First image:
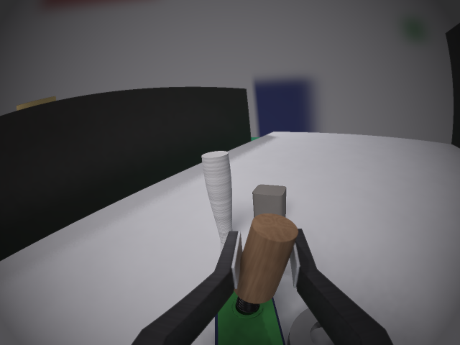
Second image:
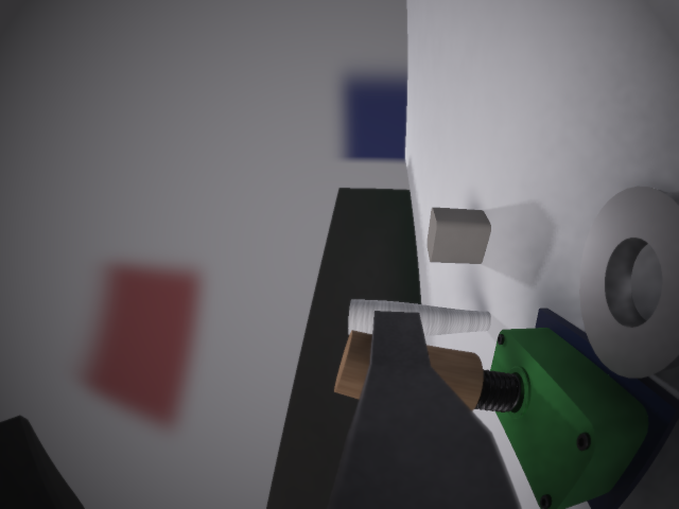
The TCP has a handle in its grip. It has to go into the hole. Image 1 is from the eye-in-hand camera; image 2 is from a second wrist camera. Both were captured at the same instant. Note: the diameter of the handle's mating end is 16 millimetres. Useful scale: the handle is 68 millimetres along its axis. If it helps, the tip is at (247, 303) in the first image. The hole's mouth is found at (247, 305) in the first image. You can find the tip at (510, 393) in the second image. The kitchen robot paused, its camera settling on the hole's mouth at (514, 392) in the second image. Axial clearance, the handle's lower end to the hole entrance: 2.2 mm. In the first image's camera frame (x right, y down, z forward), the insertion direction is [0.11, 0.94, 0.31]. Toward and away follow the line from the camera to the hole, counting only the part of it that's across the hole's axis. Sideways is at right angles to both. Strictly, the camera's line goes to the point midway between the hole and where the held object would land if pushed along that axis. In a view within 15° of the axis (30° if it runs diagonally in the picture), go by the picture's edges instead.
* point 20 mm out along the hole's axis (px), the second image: (469, 395)
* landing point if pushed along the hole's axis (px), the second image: (514, 392)
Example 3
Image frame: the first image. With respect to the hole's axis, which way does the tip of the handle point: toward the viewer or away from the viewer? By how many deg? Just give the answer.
away, 2°
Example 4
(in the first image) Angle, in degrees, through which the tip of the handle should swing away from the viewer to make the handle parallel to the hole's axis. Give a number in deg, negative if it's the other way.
-2
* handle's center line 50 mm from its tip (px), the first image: (266, 253)
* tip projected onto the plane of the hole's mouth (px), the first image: (247, 305)
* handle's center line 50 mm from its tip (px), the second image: (393, 373)
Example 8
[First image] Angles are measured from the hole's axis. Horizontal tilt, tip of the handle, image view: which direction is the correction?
Right
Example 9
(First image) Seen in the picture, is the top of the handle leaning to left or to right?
right
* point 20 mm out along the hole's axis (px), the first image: (246, 288)
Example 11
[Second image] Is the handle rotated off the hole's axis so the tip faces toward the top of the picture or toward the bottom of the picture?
down
